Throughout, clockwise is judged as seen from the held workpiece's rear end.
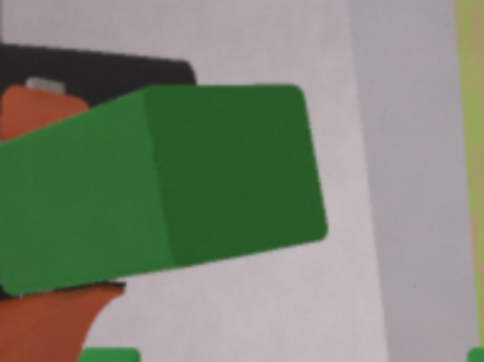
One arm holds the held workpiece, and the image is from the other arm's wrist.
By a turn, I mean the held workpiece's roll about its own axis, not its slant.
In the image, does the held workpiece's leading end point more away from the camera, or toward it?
Toward

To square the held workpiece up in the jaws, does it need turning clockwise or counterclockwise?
Counterclockwise
